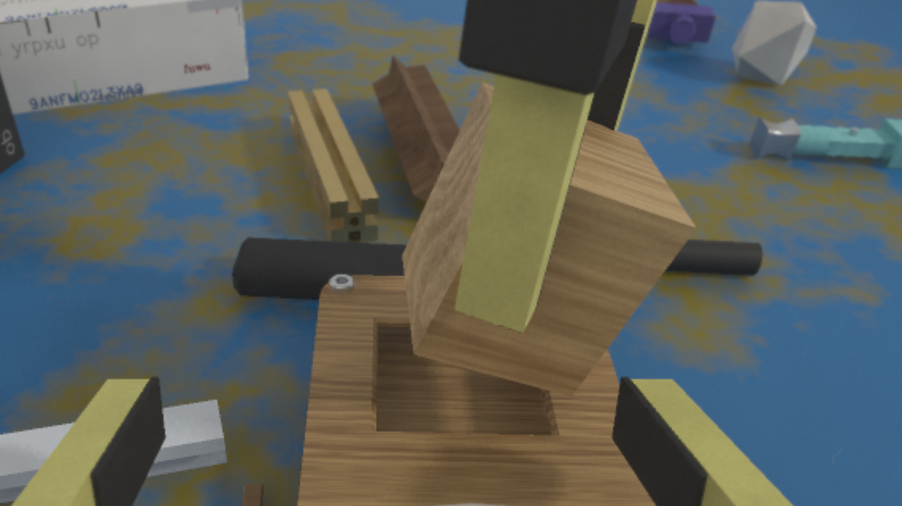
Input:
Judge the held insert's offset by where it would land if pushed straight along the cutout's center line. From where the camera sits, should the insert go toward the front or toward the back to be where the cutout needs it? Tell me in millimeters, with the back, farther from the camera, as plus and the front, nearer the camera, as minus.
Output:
-3 mm

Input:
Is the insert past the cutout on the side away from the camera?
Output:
Yes

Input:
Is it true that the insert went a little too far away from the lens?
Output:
Yes

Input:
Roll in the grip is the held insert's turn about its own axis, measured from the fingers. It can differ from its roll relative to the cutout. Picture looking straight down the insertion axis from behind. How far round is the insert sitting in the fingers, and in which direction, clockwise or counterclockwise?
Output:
25.0° counterclockwise

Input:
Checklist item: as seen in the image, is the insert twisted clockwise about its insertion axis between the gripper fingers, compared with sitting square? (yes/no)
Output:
No

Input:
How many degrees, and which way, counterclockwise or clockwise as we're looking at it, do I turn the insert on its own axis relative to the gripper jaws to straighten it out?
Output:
25.0 degrees clockwise

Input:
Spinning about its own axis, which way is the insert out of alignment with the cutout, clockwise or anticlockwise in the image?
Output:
It's out anticlockwise.

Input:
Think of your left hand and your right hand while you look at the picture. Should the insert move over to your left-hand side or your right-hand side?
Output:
It should move over to the left-hand side.

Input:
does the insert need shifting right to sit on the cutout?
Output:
no

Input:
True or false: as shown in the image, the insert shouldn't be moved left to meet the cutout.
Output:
False

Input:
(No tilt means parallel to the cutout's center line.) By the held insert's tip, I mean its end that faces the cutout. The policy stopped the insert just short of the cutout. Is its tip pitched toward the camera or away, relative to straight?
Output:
Its tip is pitched toward the camera.

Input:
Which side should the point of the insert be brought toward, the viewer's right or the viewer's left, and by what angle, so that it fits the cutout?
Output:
The viewer's right, 18.7°
